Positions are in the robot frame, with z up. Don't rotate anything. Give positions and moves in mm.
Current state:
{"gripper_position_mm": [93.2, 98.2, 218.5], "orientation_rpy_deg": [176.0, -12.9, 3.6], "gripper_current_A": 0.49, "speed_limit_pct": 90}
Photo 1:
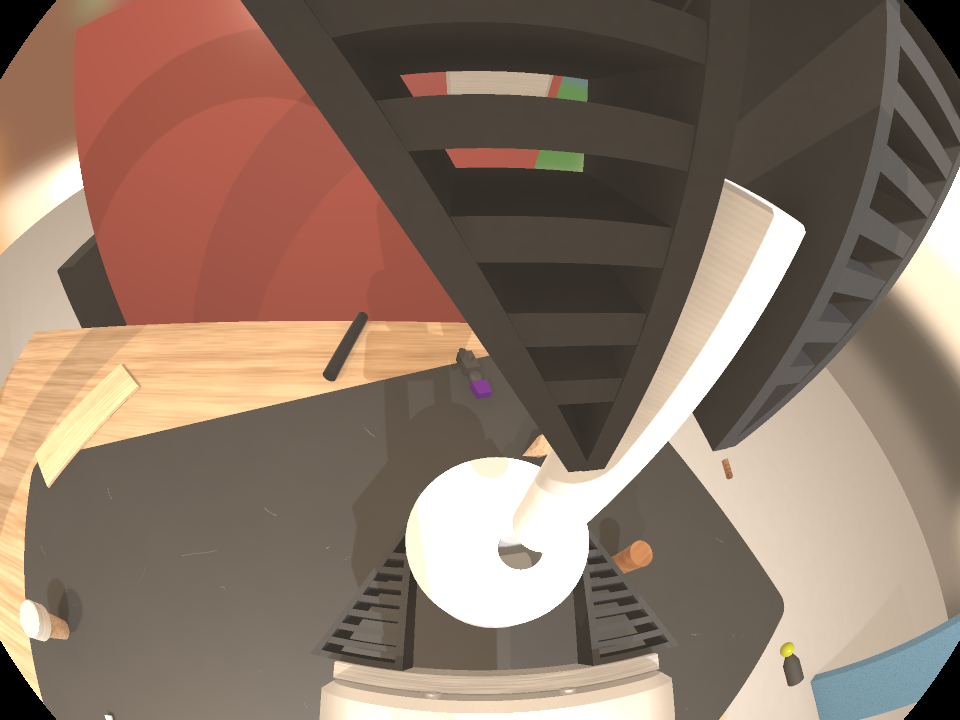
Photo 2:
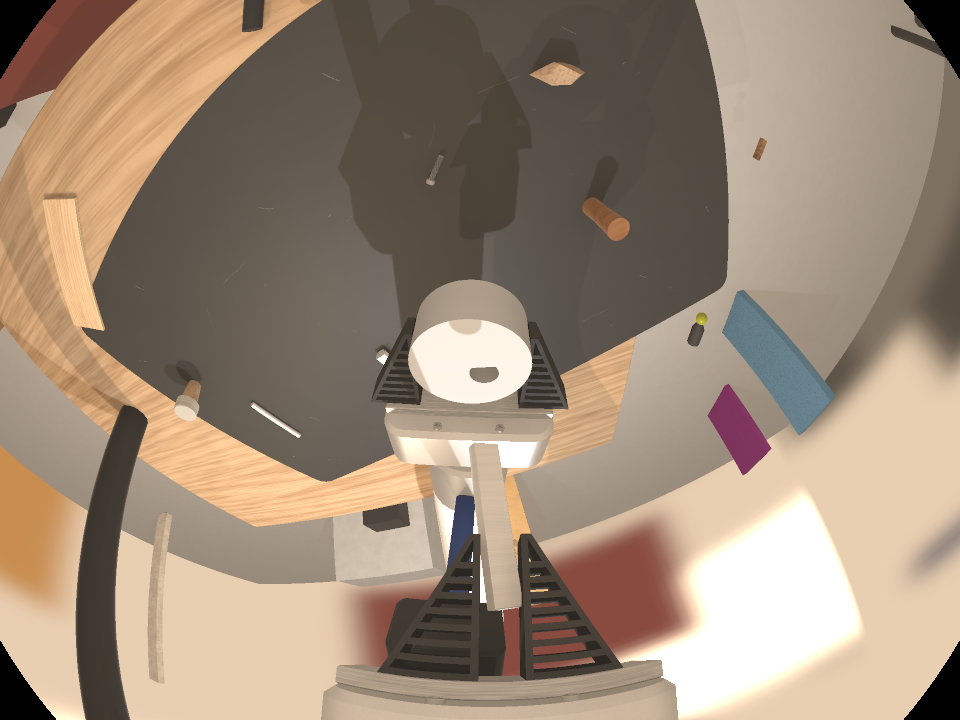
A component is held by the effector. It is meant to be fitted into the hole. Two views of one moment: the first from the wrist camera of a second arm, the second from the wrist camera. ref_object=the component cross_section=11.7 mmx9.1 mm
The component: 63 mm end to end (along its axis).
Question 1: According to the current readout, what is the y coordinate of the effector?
98.2 mm
